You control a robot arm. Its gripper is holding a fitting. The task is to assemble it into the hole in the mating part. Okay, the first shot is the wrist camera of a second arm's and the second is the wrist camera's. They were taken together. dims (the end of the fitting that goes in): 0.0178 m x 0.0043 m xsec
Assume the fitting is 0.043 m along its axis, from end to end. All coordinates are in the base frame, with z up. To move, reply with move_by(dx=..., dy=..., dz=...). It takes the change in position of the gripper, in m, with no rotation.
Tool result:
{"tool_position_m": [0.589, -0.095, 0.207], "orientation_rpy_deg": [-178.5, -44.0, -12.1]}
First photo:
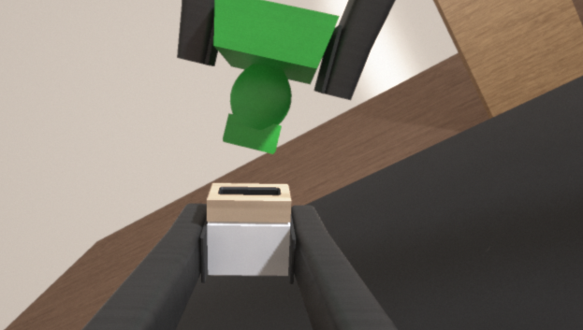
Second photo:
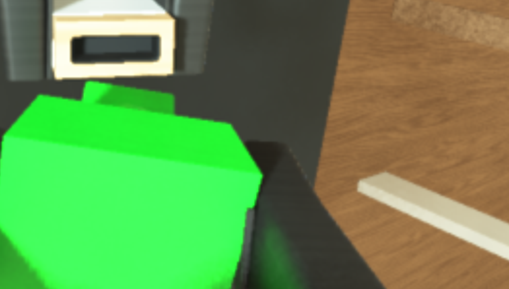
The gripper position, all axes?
[0.589, -0.095, 0.207]

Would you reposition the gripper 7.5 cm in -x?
move_by(dx=-0.075, dy=0.000, dz=0.000)
